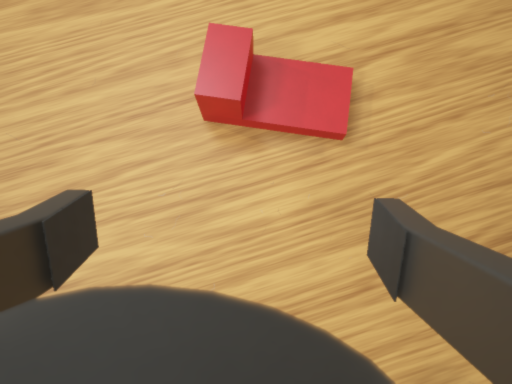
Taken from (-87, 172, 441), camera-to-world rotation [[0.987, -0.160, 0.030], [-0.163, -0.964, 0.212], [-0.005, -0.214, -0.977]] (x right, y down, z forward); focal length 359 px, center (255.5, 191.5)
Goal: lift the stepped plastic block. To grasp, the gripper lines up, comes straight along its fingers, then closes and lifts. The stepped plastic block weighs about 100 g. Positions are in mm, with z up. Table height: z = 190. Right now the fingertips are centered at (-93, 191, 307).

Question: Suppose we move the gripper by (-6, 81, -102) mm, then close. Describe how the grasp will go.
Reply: It slips out as the fingers close.

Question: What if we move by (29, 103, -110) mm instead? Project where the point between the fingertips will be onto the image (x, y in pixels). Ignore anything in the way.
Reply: (260, 99)

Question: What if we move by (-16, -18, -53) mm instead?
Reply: (213, 276)
